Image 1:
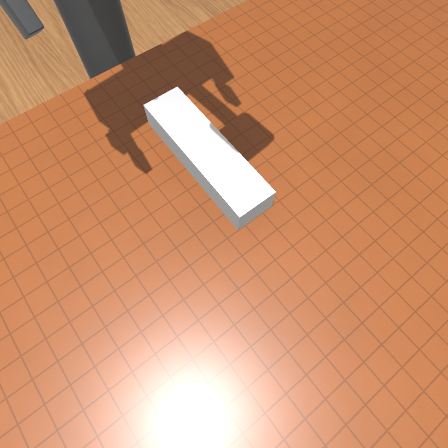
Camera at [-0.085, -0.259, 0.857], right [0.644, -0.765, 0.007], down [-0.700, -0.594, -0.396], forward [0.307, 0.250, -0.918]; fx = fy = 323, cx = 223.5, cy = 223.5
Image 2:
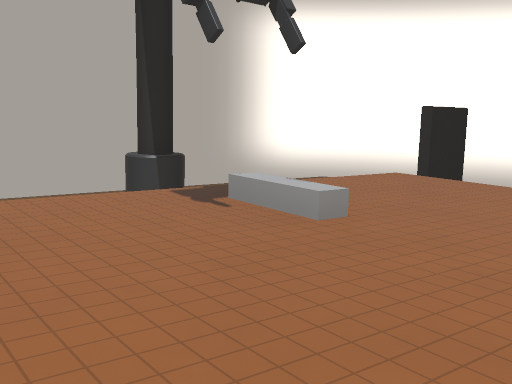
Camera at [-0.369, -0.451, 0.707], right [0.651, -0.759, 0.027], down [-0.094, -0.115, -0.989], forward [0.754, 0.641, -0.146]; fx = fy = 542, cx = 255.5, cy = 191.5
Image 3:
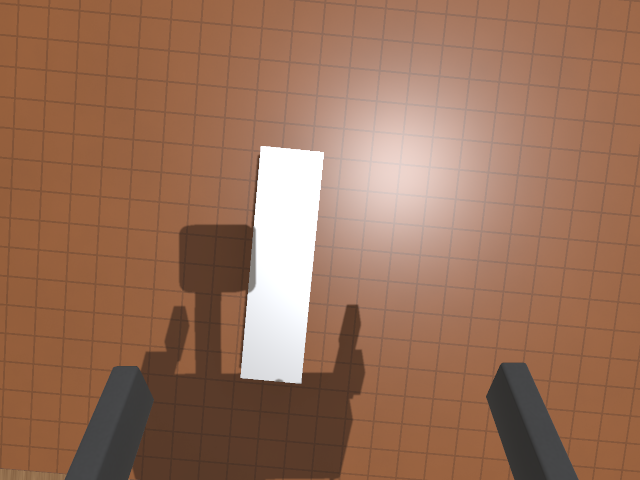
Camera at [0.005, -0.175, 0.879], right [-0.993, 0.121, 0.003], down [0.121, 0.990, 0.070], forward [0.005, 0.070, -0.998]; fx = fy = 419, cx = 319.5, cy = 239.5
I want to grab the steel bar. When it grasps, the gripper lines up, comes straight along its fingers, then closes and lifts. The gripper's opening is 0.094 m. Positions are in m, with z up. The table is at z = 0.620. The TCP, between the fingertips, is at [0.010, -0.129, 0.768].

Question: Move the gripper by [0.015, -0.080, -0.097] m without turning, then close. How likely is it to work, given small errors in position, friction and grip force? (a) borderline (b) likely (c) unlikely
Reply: c

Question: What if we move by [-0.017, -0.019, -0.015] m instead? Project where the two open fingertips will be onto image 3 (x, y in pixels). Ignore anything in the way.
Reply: [212, 296] and [520, 293]

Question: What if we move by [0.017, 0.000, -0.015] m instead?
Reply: [113, 370] and [418, 367]

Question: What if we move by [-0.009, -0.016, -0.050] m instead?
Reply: [216, 286] and [457, 284]

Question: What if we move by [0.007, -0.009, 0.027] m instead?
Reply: [54, 400] and [506, 395]

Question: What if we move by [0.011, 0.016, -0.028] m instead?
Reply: [156, 397] and [431, 394]

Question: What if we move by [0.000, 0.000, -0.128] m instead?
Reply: [237, 292] and [400, 290]

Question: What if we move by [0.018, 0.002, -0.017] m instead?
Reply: [113, 374] and [413, 371]

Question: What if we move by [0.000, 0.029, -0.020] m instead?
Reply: [185, 443] and [474, 440]
